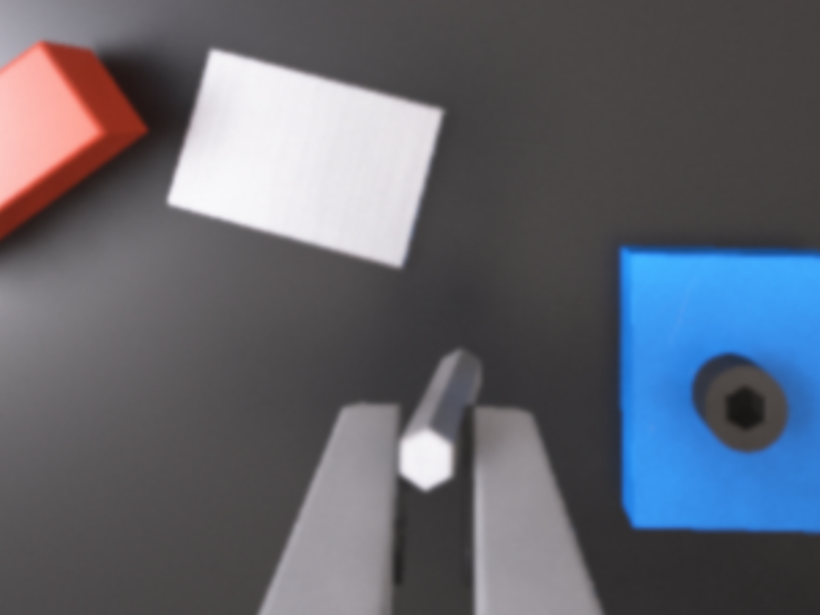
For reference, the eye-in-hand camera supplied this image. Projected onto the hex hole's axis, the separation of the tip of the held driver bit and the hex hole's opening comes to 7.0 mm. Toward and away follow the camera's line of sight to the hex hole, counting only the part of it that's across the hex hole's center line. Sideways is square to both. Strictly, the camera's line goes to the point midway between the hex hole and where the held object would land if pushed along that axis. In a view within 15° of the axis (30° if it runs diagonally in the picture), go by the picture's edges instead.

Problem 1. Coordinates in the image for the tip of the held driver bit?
(462, 370)
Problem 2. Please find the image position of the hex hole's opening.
(746, 409)
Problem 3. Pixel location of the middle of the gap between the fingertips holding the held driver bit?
(437, 419)
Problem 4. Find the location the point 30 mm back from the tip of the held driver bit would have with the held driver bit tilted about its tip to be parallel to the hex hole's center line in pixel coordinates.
(466, 442)
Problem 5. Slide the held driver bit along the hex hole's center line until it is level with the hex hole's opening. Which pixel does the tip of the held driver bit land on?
(461, 357)
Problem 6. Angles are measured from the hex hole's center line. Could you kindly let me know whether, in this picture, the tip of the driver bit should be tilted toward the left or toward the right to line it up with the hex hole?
The tip should be tilted toward the left.
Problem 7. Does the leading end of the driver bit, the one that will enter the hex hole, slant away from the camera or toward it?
away
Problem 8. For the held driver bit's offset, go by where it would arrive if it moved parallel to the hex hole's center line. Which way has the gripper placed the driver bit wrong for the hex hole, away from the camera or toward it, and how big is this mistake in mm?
Toward the camera, 25 mm.
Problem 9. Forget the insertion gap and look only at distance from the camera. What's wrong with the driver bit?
Too close to the camera.
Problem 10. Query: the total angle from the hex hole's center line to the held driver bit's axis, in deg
6°
